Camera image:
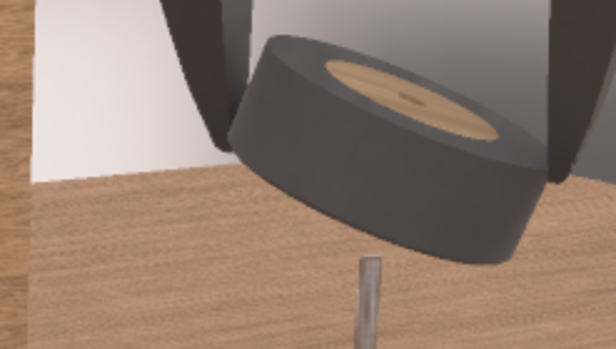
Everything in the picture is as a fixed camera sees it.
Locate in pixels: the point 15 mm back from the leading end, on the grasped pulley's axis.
(408, 108)
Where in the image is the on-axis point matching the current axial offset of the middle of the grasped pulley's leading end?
(374, 204)
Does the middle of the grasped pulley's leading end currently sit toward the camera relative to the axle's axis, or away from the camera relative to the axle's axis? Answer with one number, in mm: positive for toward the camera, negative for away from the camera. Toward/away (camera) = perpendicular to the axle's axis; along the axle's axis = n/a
-5.0
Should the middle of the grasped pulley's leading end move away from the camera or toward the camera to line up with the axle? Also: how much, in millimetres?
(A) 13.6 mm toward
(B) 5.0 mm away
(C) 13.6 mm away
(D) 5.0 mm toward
D
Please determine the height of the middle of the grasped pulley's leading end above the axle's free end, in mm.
7.9 mm
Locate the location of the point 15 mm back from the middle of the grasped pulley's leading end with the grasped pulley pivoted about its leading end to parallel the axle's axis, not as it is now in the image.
(375, 99)
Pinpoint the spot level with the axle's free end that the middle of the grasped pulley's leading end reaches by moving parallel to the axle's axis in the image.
(365, 248)
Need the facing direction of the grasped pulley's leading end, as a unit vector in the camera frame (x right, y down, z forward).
[-0.36, 0.86, 0.36]
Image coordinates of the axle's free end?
(371, 255)
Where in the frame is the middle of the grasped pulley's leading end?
(368, 198)
